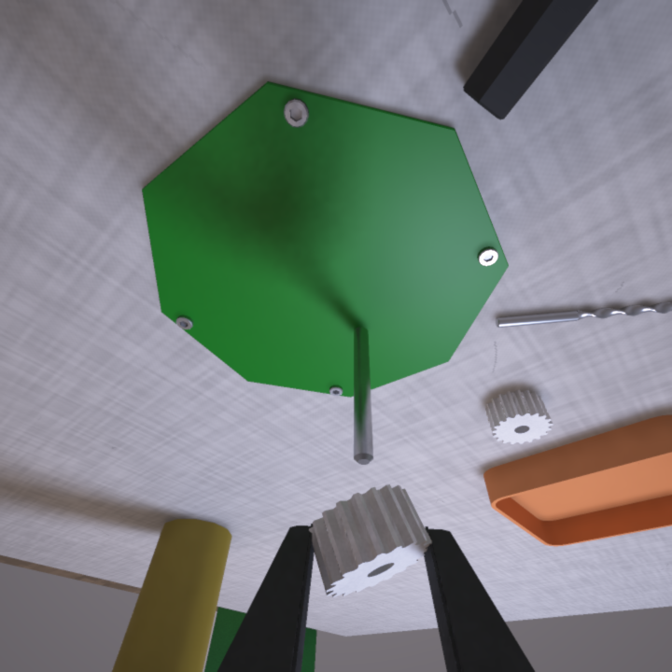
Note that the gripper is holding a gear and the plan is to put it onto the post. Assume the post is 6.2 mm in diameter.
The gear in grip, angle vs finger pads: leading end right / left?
Left
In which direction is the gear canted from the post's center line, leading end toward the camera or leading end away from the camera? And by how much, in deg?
Toward, 1°
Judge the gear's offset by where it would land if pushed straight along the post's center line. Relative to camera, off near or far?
Near
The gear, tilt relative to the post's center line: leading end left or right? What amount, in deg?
Left, 22°
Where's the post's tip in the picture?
(363, 462)
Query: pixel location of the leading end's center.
(358, 513)
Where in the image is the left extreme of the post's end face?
(357, 462)
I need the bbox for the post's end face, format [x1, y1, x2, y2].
[357, 459, 369, 464]
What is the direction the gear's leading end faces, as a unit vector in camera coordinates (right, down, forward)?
[-0.34, -0.65, 0.68]
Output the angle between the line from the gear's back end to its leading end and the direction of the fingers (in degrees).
33°
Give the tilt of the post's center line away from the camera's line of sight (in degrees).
63°
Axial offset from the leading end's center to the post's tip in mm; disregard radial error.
17 mm
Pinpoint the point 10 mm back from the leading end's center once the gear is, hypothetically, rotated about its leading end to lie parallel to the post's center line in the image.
(359, 555)
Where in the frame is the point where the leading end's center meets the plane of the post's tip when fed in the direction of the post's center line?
(358, 455)
